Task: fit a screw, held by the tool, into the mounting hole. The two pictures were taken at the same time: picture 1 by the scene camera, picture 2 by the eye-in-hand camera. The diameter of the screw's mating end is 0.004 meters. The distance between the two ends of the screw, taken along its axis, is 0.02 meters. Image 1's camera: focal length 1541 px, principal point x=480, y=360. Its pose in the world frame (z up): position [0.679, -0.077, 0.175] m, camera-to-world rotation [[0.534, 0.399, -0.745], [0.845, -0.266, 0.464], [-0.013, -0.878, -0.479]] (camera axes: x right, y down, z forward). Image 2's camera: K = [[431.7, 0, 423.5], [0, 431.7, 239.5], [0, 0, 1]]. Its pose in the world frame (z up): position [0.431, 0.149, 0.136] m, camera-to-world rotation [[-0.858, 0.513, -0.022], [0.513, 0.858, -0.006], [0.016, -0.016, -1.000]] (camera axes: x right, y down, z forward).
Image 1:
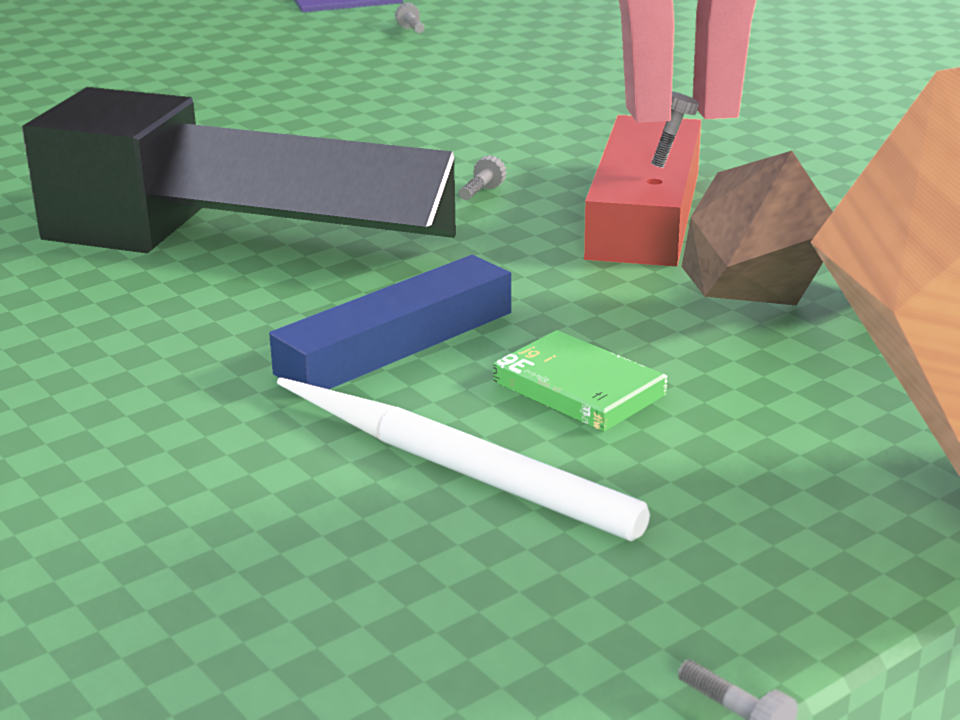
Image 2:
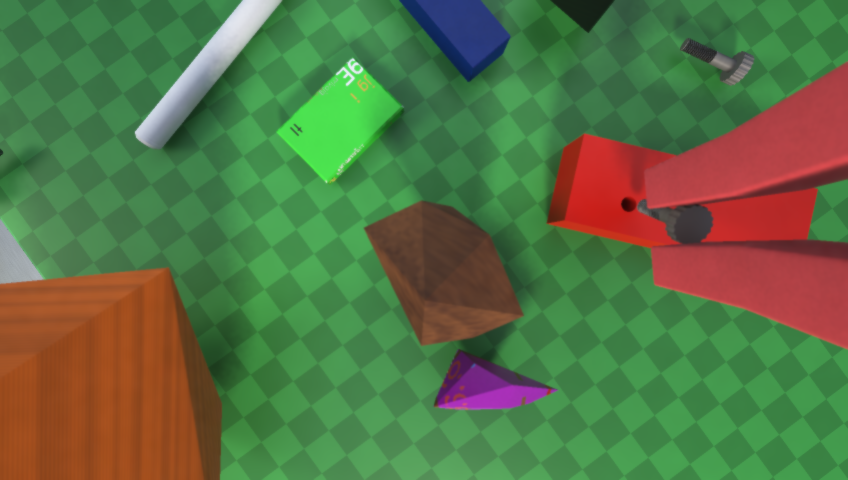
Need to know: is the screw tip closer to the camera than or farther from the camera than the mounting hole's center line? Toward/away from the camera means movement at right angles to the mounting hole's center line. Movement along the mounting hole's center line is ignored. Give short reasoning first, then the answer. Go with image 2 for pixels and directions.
Image 2: tip at x=643, y=205, mounting hole at x=628, y=204
Image 1: tip at x=657, y=165, mounting hole at x=654, y=181
Let g be the gap along the axis, d the offset away from image 2's camera, and s the offset downward in image 2
s ≈ 1.2 mm
In image 2 it looks 3.5 mm out along the axis: 0.45 g + 0.89 d - 0.01 s = 3.5
In image 1 it looks 4.4 mm out along the axis: 0.93 g + 0.35 d + 0.12 s = 4.4
Solving: g = 3.8 mm, d = 2.0 mm
So: farther

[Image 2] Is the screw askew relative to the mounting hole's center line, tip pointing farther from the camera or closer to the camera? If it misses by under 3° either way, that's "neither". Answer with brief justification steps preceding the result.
Tip at x=643, y=205
10 mm back along its center line: x=667, y=215
If it were straight, that would be at x=664, y=202
The difference has a component of 0.9 px farther from the camera
At about 3.99 px/mm, that's 0.9 / 3.99 = 0.2 mm
Its back end leans asin(0.2 / 10) = 1° that way, so its tip points closer to the camera
So: neither

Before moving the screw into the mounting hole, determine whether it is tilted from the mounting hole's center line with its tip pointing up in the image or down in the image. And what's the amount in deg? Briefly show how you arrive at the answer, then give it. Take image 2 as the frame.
Tip at x=643, y=205
10 mm back along its center line: x=667, y=215
If it were straight, that would be at x=664, y=202
The difference has a component of 13.4 px down in the image
At about 4.04 px/mm, that's 13.4 / 4.04 = 3.3 mm
Its back end leans asin(3.3 / 10) = 19° that way, so its tip points up in the image
So: up, 19°

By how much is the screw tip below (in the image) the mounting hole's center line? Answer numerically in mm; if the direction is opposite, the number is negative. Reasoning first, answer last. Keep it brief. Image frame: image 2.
Tip at x=643, y=205, mounting hole at x=628, y=204
Gap along the axis ≈ 3.9 mm
Pushed straight in, it lands at x=636, y=207
Its miss has a component of 4.3 px down in the image
Scale that way ≈ 3.58 px/mm
Offset = 4.3 / 3.58 = 1.2 mm
So: 1.2
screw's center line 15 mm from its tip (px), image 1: x=676, y=113
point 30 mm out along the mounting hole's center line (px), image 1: x=659, y=74
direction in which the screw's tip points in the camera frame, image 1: [-0.31, 0.88, 0.37]
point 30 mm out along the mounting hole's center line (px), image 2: x=698, y=190
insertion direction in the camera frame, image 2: [-0.02, 0.02, 1.00]
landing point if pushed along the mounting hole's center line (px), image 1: x=656, y=178

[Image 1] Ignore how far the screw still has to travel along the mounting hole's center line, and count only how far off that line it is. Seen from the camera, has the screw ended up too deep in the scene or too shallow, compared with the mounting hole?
Too deep

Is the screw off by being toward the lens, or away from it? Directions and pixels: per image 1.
Away from the lens, 2.2 mm.

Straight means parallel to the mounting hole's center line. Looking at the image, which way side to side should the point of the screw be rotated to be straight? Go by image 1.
Right

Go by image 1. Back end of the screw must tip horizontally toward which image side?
Left
